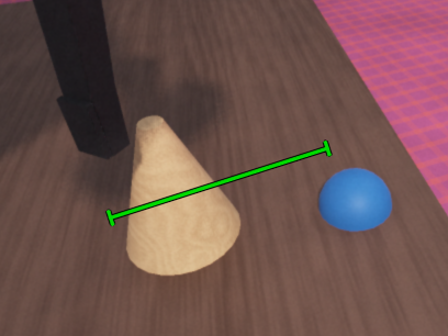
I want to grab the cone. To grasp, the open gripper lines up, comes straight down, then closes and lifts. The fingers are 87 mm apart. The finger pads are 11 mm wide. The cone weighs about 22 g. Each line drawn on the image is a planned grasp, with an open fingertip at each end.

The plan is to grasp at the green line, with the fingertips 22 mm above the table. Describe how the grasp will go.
It's held firmly, and lifts cleanly.
